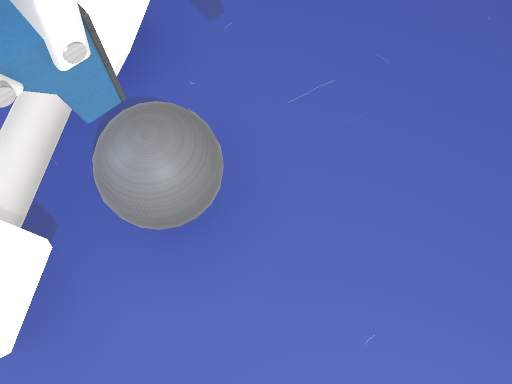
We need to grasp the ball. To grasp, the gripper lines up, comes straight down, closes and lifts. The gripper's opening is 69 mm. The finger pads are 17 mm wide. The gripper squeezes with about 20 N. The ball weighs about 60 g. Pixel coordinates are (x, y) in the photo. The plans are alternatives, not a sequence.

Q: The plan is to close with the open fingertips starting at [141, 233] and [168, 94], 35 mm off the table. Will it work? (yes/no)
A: yes

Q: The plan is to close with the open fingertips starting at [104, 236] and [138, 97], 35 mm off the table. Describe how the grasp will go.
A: It's held firmly, and lifts cleanly.
